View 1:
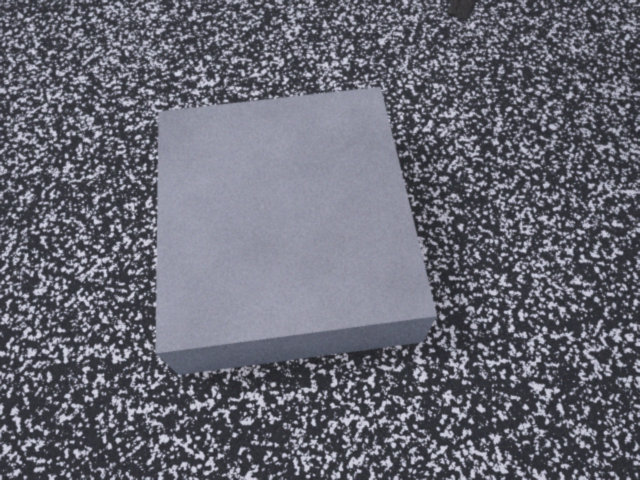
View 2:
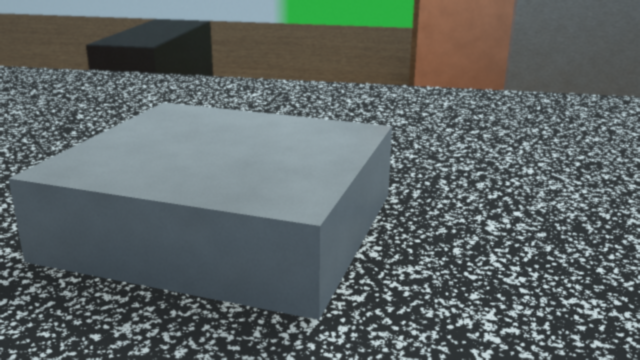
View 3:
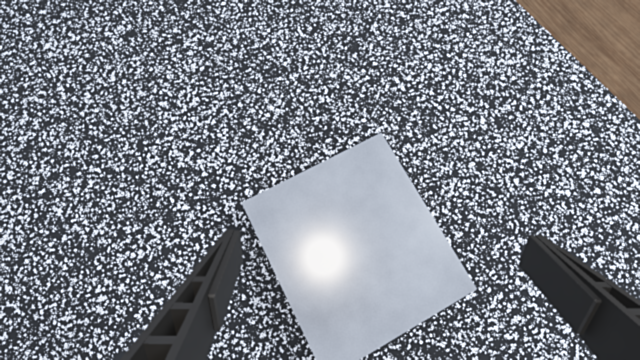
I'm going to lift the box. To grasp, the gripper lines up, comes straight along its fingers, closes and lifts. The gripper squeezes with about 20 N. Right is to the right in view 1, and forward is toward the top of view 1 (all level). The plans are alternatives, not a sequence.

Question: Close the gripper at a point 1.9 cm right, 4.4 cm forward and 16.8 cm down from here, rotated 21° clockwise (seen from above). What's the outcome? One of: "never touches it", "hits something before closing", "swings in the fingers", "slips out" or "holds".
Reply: hits something before closing

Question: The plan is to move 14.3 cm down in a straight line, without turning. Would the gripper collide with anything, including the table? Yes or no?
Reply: Yes

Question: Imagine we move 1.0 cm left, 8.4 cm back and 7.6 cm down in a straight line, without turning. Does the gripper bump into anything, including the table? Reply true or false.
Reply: false
